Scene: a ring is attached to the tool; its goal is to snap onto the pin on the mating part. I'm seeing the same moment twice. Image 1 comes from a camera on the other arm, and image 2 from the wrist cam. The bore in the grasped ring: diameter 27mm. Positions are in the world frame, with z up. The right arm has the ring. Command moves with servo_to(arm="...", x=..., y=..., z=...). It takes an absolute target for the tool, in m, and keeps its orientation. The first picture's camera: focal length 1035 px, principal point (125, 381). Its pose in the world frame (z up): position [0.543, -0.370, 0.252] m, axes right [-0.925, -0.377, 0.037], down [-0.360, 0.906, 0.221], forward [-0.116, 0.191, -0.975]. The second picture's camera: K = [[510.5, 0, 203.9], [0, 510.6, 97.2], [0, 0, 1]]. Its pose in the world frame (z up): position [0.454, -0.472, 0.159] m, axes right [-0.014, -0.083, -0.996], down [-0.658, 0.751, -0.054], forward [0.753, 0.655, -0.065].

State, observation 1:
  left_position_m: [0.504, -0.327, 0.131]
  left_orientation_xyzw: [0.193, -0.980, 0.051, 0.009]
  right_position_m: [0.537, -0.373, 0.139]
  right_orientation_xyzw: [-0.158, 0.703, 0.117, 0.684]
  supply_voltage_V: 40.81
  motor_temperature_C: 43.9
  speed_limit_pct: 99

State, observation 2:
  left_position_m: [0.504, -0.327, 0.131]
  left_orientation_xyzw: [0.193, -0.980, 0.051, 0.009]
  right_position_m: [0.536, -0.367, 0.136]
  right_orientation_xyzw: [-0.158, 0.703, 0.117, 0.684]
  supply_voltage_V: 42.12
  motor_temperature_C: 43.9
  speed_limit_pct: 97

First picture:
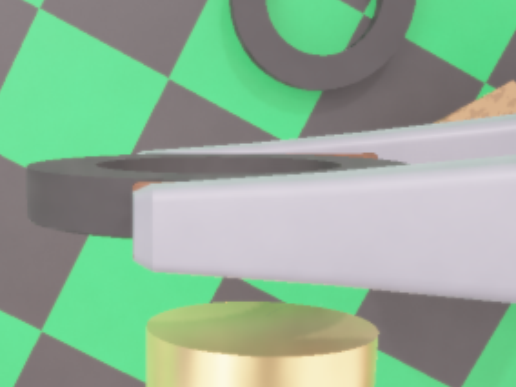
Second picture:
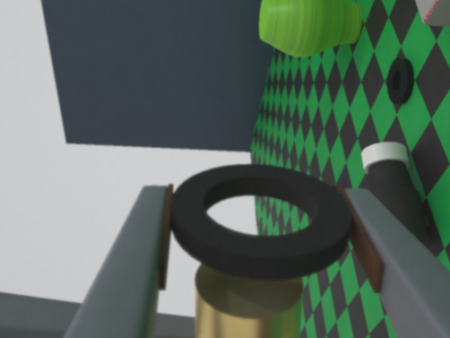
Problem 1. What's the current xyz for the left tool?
[0.504, -0.327, 0.131]

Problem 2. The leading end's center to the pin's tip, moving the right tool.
servo_to(arm="right", x=0.527, y=-0.358, z=0.138)

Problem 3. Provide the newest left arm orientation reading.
[0.193, -0.980, 0.051, 0.009]
